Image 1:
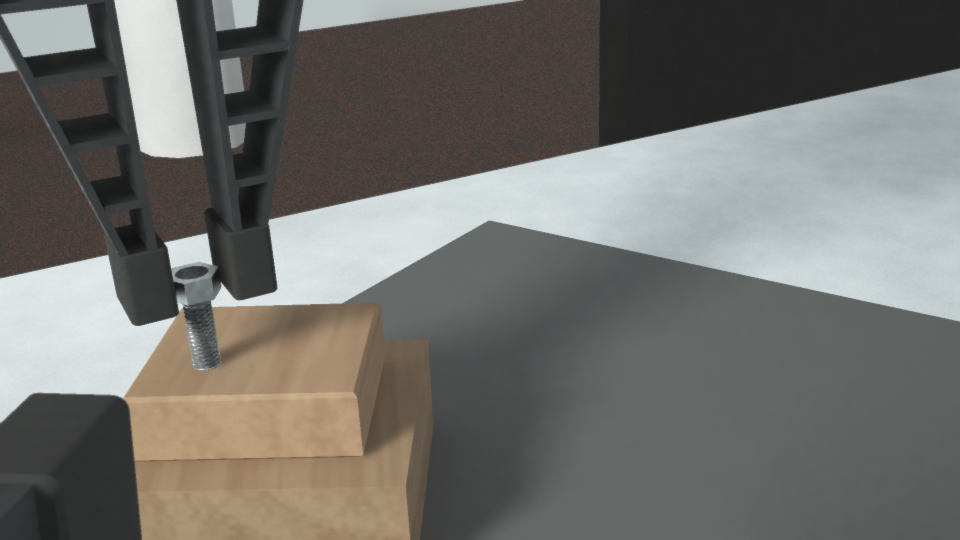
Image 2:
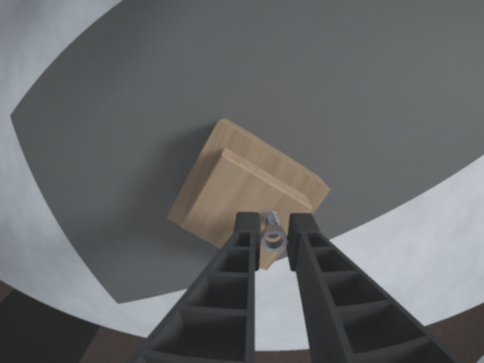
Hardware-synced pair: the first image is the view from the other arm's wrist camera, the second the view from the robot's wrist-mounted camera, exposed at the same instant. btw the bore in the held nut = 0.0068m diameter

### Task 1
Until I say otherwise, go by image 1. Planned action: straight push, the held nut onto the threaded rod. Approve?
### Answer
Yes. It's lined up and straight, so guide it straight on.
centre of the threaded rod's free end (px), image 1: [196, 300]
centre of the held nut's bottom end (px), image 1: [195, 295]
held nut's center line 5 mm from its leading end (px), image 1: [191, 273]
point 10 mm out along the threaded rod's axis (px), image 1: [188, 256]
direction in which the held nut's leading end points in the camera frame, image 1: [0.04, 0.91, 0.41]
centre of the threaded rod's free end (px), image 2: [273, 232]
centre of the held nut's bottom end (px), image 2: [273, 234]
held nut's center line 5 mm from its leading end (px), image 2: [274, 241]
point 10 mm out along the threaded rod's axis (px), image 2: [274, 246]
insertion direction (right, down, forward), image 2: [0.03, -0.31, 0.95]
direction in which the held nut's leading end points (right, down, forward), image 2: [0.03, -0.31, 0.95]
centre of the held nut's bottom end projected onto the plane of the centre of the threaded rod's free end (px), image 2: [272, 233]
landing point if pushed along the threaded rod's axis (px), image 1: [196, 300]
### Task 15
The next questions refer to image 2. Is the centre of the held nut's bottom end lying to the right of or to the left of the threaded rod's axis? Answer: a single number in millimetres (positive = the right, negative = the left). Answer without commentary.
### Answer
-0.1
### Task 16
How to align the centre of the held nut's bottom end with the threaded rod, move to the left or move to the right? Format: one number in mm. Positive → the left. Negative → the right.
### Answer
-0.1
